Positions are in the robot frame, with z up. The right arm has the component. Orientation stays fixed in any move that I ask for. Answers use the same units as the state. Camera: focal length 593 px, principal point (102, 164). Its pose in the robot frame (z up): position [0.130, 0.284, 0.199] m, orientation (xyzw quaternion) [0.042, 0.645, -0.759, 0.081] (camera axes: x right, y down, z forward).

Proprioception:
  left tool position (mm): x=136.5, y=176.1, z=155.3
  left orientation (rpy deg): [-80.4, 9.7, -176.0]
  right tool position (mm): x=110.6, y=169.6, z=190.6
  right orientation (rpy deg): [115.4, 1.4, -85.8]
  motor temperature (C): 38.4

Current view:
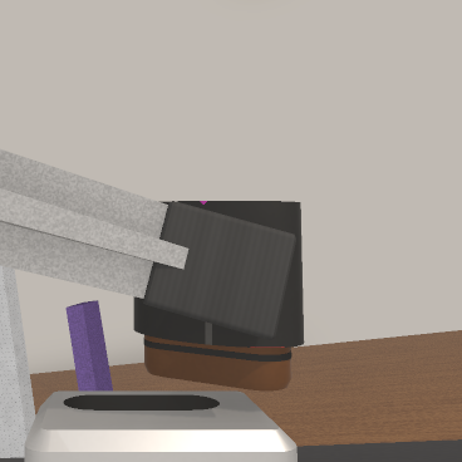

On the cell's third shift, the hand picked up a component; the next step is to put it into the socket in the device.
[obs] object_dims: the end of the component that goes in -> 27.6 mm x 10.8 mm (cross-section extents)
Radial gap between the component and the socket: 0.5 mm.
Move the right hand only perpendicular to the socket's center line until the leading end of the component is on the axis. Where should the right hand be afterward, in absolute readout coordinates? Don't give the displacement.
x=123.9, y=170.3, z=192.9
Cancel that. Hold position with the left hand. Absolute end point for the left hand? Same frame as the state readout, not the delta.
x=136.5, y=176.1, z=155.3
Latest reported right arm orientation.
[115.4, 1.4, -85.8]
